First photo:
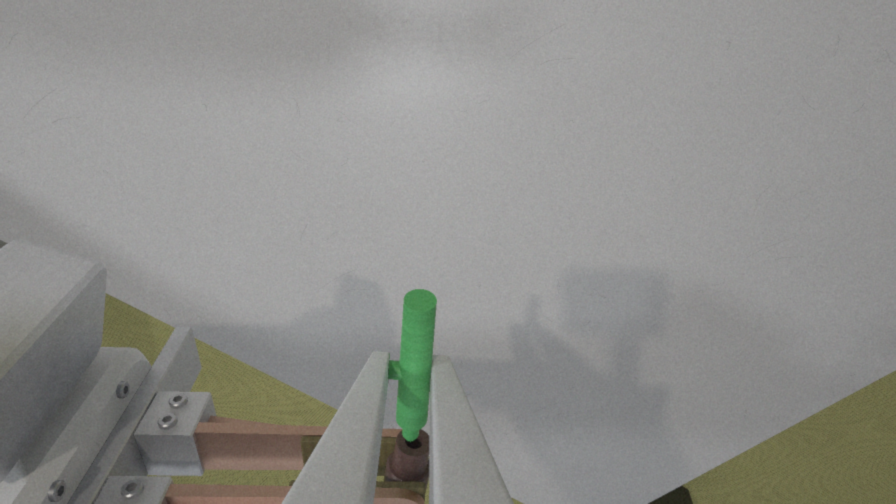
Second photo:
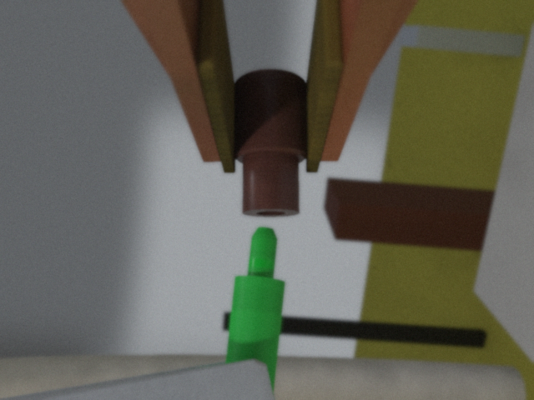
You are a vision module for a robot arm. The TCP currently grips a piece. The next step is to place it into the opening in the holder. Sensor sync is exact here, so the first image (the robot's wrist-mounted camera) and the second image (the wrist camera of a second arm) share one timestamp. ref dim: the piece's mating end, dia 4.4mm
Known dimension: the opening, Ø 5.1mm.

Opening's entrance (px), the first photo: [413, 441]
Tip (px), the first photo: [410, 436]
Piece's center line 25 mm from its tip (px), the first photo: [414, 376]
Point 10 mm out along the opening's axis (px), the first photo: [419, 416]
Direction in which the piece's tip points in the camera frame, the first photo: [-0.08, 0.79, 0.61]
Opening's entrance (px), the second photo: [270, 213]
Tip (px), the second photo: [265, 228]
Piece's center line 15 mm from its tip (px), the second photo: [255, 319]
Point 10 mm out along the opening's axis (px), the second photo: [271, 272]
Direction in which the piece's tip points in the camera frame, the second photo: [0.10, -0.96, 0.27]
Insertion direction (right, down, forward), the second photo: [0.00, -0.98, 0.19]
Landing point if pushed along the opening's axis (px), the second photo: [265, 212]
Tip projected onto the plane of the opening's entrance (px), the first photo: [409, 443]
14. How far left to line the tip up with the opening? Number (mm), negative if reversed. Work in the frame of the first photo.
-1
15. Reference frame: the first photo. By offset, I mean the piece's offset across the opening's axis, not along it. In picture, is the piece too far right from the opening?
No
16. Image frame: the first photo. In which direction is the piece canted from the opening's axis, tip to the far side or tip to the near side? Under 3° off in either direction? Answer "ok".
Far side
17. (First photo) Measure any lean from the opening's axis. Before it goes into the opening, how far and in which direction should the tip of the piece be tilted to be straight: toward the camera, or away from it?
7° toward the camera
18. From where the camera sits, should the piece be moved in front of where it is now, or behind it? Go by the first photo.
behind
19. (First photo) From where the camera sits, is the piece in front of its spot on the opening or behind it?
in front
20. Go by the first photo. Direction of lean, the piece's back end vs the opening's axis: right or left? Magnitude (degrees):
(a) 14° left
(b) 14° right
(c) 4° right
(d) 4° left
d
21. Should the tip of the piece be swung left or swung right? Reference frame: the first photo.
It should be swung left.
